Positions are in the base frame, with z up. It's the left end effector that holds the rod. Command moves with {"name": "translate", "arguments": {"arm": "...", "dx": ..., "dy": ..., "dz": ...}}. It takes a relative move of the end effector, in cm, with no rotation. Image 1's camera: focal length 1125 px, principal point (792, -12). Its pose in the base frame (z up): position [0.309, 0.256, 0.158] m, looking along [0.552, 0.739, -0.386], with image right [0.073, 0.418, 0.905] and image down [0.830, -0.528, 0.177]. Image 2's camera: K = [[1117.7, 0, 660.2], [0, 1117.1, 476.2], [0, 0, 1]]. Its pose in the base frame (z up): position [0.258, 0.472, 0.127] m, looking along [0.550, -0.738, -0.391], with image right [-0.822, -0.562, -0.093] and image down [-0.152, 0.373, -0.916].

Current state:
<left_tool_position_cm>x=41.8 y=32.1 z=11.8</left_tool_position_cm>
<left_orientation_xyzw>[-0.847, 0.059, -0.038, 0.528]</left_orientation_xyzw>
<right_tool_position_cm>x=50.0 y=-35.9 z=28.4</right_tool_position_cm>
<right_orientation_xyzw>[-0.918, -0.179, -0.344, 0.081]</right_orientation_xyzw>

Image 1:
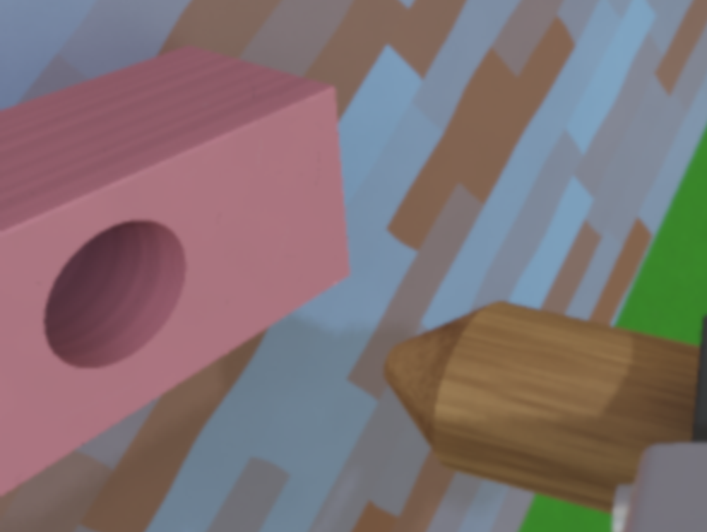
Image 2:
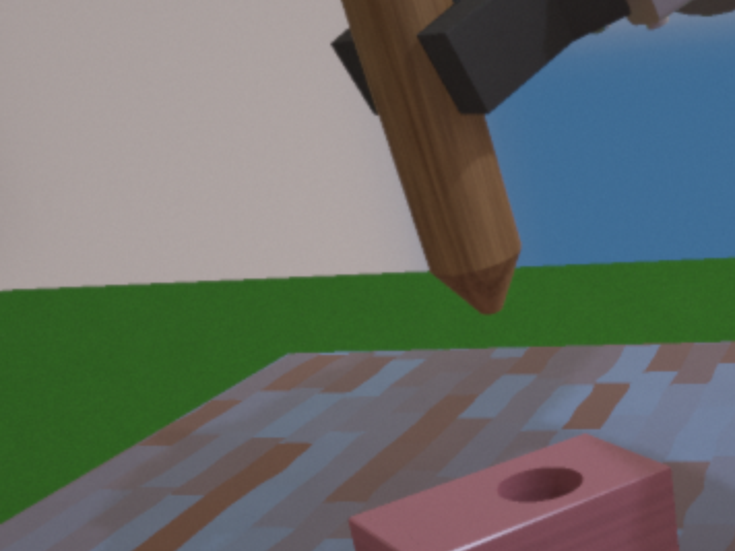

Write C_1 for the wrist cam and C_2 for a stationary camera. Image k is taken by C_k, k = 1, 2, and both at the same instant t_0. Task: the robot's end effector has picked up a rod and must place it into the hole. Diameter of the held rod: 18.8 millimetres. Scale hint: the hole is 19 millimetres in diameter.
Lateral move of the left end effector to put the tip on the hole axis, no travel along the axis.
{"name": "translate", "arguments": {"arm": "left", "dx": -0.1, "dy": -0.5, "dz": 0.0}}

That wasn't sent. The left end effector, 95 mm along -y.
{"name": "translate", "arguments": {"arm": "left", "dx": 0.0, "dy": -9.5, "dz": 0.0}}

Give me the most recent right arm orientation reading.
[-0.918, -0.179, -0.344, 0.081]
